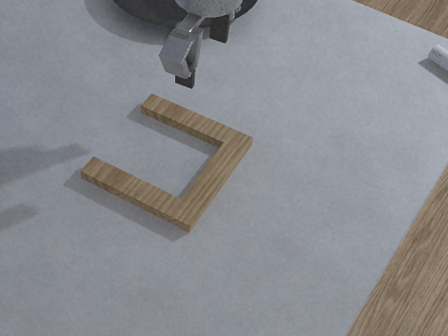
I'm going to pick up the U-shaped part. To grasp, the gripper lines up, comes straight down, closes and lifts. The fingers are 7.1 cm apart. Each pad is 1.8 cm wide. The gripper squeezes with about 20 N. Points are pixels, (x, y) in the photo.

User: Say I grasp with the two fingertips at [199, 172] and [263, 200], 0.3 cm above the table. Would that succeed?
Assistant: Yes
